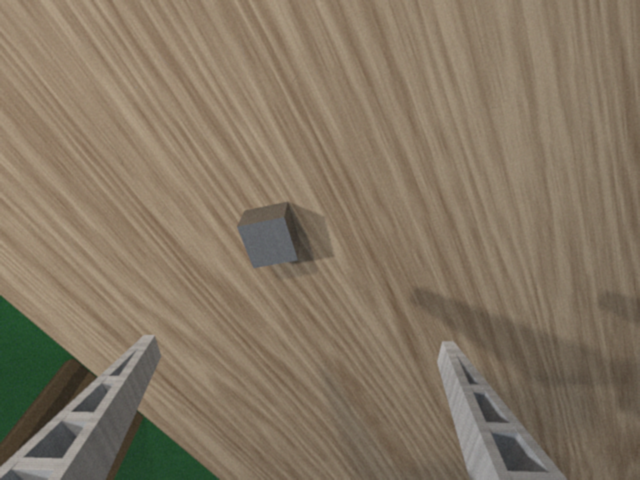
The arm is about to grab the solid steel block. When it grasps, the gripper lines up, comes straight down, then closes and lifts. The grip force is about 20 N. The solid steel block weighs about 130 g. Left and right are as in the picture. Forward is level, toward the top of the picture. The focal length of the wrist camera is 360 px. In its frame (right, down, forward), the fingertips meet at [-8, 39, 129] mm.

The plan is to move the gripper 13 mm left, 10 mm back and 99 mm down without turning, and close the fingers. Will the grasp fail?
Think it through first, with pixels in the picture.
Open fingertips: [207, 234] and [372, 236]
Their height above the table: 8 mm
Way in: clear.
The fingers overlap it by 13 mm from their tips.
Width at the pads: 29 mm
Once gripped, the pads press on it about 5° from head-on.
Weight: about 130 g
Center of mass: [270, 234], 2 mm horizontally from the middle of where it's gripped
The pads can hold that.
Answer: No

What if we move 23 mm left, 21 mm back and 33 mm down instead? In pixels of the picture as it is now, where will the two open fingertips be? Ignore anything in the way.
[150, 323] and [364, 327]

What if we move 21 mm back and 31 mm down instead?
[196, 326] and [414, 330]

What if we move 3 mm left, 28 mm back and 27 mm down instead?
[188, 345] and [407, 350]

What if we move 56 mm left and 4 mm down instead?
[14, 335] and [284, 340]
